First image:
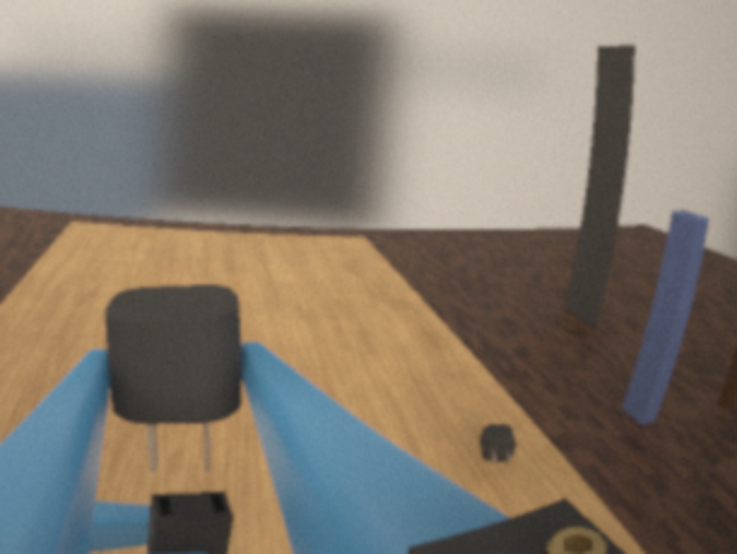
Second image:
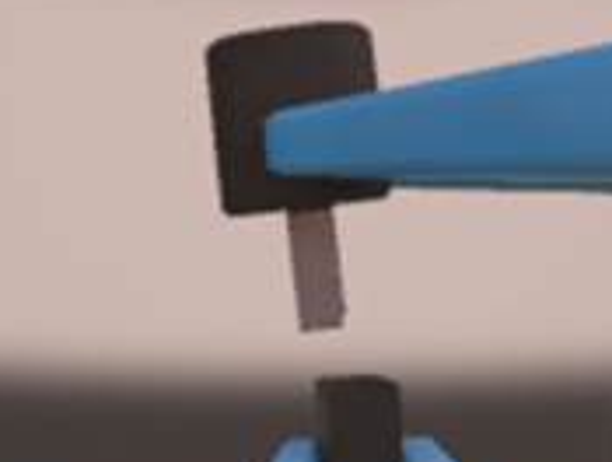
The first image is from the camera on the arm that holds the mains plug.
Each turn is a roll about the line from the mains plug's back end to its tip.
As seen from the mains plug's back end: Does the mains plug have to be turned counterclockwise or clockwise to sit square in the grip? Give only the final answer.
Counterclockwise
